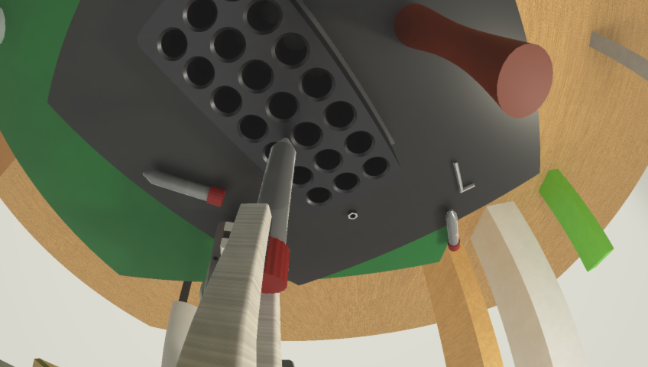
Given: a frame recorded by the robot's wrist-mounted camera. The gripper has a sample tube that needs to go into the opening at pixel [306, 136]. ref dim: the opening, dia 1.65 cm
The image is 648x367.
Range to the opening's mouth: 15.2 cm
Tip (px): (285, 140)
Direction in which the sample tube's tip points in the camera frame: [-0.02, -0.67, 0.74]
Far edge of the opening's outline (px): (305, 147)

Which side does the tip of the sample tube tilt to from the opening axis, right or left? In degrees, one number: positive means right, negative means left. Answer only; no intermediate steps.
1
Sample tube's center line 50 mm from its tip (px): (274, 200)
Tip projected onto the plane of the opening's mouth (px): (285, 138)
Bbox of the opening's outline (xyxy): [293, 124, 320, 147]

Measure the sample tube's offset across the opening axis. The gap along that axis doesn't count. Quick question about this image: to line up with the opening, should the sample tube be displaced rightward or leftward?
It should be displaced rightward.
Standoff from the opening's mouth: 2.1 mm

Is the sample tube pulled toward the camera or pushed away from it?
pushed

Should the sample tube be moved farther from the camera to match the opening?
No
